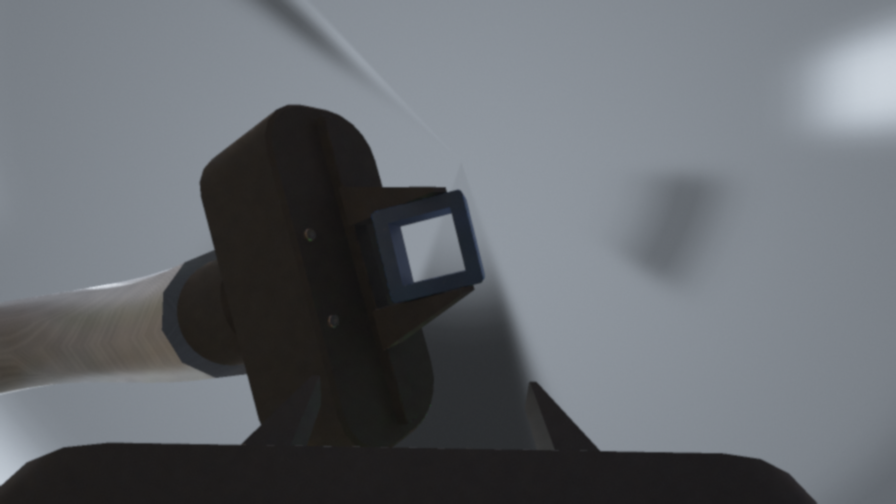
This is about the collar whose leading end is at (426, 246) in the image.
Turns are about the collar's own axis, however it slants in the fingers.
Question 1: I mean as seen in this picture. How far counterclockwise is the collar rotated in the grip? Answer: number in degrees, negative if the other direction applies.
-2

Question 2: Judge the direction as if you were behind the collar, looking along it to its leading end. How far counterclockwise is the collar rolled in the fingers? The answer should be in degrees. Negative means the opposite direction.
2

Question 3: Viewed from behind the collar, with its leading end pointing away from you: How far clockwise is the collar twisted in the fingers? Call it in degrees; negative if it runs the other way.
-2

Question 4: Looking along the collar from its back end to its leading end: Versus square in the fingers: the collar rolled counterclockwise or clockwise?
Counterclockwise
